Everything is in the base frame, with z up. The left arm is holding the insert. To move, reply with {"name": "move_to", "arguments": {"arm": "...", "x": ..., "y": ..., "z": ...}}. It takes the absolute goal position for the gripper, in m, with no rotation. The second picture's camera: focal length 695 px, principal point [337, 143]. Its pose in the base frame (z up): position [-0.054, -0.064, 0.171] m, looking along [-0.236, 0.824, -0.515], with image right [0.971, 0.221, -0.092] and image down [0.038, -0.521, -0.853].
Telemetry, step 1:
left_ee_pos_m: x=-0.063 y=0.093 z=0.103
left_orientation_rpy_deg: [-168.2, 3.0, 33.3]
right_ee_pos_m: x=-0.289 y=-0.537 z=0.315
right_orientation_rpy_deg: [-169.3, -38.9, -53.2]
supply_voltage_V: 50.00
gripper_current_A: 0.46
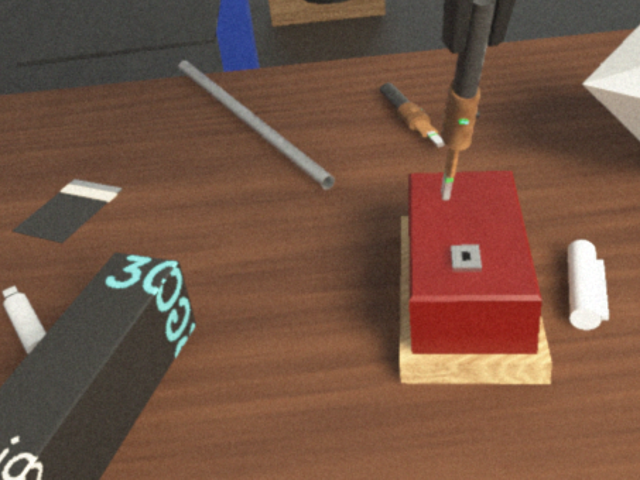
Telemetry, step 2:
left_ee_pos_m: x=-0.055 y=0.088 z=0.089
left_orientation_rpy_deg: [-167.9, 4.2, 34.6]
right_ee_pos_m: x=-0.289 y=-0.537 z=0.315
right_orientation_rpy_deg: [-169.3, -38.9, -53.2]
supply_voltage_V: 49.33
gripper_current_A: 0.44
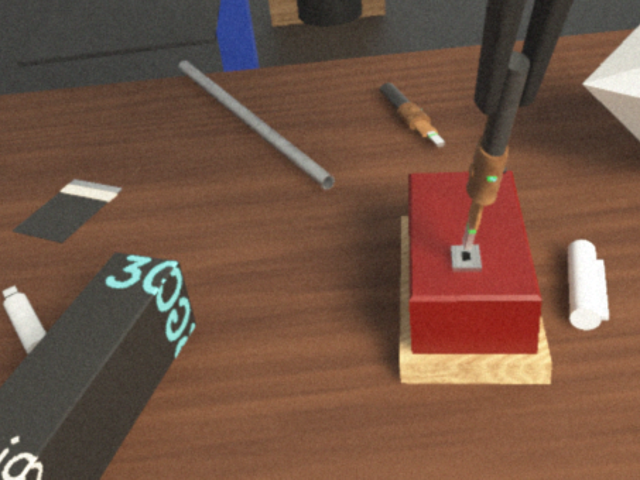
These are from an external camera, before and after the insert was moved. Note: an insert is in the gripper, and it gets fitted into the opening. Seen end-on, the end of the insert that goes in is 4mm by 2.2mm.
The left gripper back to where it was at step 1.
{"name": "move_to", "arguments": {"arm": "left", "x": -0.063, "y": 0.093, "z": 0.103}}

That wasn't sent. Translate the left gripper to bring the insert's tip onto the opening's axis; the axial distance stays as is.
{"name": "move_to", "arguments": {"arm": "left", "x": -0.055, "y": 0.091, "z": 0.089}}

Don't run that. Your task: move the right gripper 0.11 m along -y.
{"name": "move_to", "arguments": {"arm": "right", "x": -0.289, "y": -0.647, "z": 0.315}}
